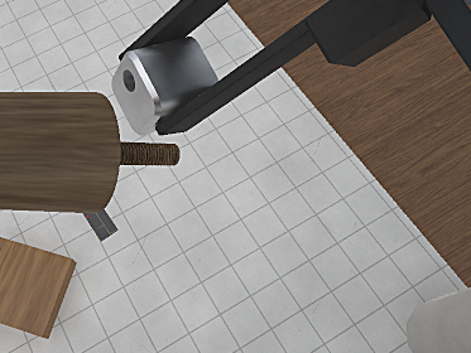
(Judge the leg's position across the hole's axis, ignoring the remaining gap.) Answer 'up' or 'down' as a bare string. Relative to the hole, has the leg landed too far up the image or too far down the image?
down

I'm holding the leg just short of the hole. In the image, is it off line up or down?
down

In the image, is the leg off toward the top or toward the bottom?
Bottom

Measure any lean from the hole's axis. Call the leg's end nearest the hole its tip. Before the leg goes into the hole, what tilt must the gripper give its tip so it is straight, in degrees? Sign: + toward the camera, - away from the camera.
+3°

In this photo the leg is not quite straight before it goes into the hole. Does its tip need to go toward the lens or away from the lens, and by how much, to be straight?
Toward the lens, 3°

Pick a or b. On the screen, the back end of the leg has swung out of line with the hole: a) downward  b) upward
b

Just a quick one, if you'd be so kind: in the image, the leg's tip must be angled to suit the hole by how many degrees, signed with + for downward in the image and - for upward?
-19°

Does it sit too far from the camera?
No.

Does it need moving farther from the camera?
Yes.

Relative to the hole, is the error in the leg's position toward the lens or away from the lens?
Toward the lens
